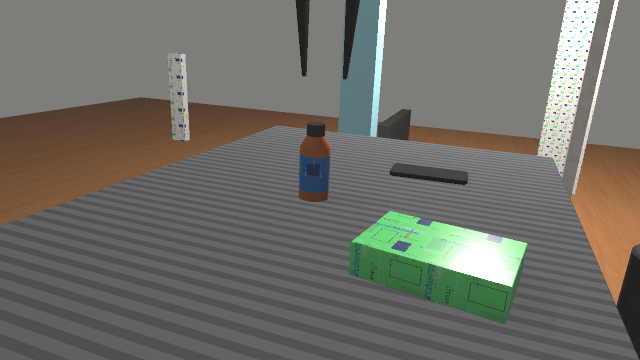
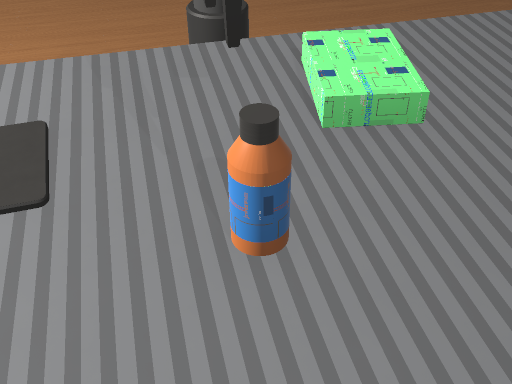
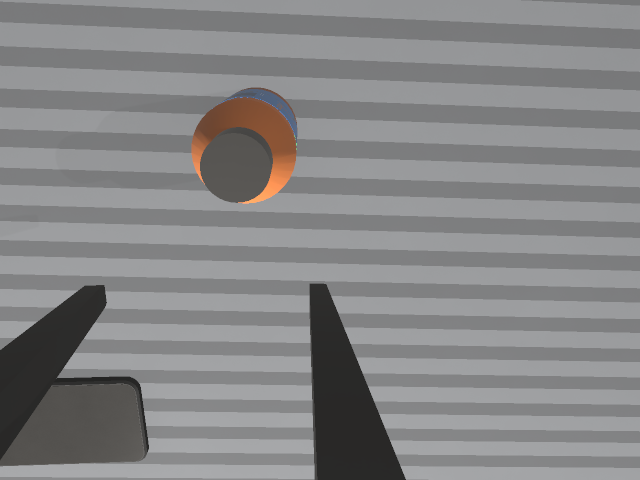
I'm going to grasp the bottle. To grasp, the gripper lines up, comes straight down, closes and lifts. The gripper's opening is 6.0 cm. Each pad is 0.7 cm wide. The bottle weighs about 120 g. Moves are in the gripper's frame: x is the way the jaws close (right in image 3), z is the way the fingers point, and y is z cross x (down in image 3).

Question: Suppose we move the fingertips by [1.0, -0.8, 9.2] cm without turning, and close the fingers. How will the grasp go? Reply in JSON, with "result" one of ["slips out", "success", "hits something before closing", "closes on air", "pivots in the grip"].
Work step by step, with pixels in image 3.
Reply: Open fingertips: [194, 192] and [328, 191]
Their height above the table: 9.1 cm
Way in: clear.
The fingers overlap it by 2.6 cm from their tips.
They meet a corner or a slope.
That's too steep for friction to hold.
Answer: {"result": "slips out"}

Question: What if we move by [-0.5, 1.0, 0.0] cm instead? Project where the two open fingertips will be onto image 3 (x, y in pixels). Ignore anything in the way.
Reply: [92, 325] and [292, 323]

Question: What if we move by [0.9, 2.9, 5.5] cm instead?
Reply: [181, 302] and [328, 301]
